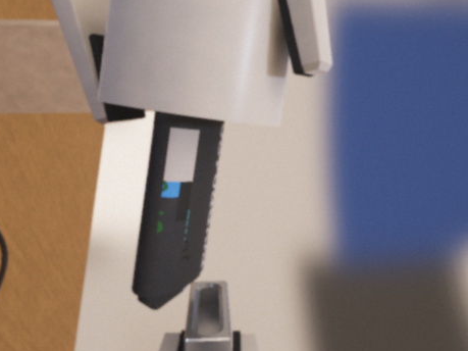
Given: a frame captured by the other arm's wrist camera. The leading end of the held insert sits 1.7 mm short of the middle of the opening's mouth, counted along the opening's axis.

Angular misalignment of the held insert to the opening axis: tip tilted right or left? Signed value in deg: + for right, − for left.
-9
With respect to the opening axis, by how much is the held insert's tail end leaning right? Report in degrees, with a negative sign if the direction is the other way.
9
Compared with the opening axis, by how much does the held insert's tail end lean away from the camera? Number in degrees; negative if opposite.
-1
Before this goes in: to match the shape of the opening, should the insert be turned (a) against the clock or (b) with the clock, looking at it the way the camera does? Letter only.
a
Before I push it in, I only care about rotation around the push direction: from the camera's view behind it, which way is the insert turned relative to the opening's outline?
Clockwise
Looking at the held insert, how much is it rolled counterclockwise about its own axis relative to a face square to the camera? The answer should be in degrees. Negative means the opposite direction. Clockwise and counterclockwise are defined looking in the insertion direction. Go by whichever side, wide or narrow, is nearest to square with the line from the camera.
-27
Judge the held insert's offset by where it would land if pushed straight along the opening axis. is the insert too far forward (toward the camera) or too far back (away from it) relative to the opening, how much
too far back, 2.3 mm
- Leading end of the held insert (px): (167, 297)
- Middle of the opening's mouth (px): (208, 305)
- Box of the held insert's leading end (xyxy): [149, 287, 184, 309]
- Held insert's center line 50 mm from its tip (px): (193, 114)
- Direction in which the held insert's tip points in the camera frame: [-0.14, 0.99, 0.09]
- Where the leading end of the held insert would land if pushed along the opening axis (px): (167, 304)
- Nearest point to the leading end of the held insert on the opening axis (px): (208, 299)
